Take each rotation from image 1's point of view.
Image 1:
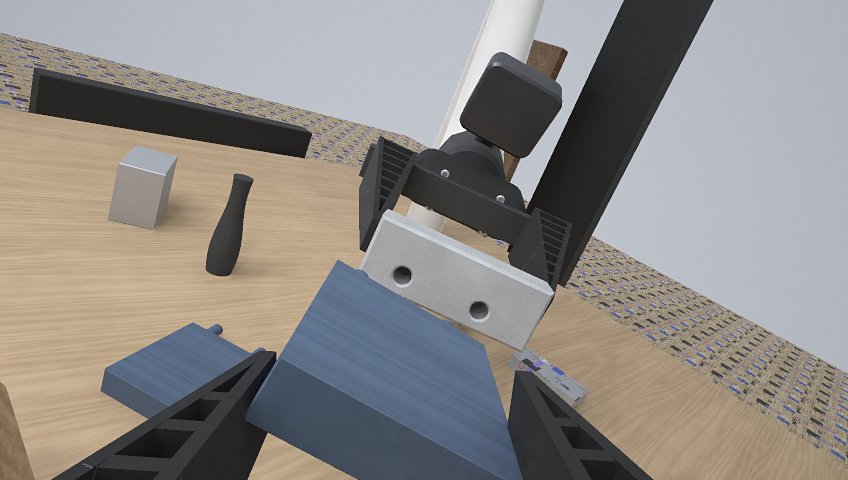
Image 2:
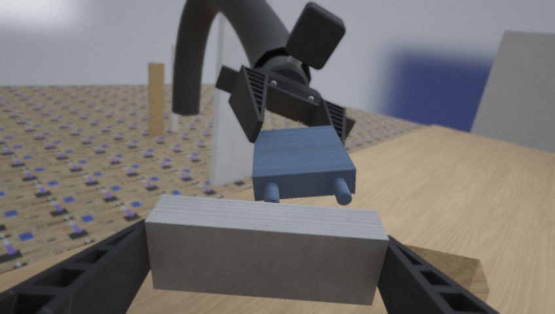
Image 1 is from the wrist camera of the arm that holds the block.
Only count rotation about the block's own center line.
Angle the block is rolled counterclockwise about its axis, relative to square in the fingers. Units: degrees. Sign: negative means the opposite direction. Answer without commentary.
-27
